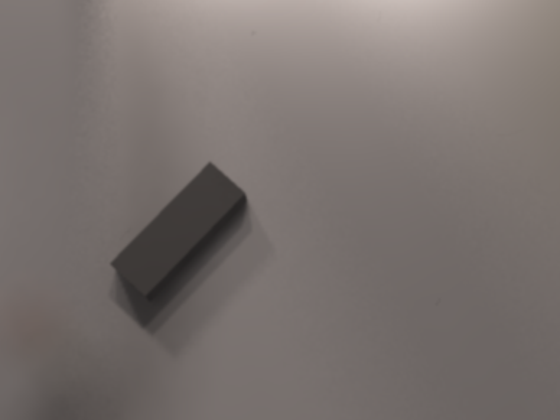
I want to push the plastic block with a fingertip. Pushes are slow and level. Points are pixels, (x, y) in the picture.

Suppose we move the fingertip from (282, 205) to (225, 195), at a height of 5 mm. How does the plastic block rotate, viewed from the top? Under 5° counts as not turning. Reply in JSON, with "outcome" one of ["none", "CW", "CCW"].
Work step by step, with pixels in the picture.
In the picture, it goes mostly left.
The center of mass is at (180, 231).
The push's line passes above the center of mass.
Pushing left, above the center of mass, turns it counterclockwise.
Answer: {"outcome": "CCW"}
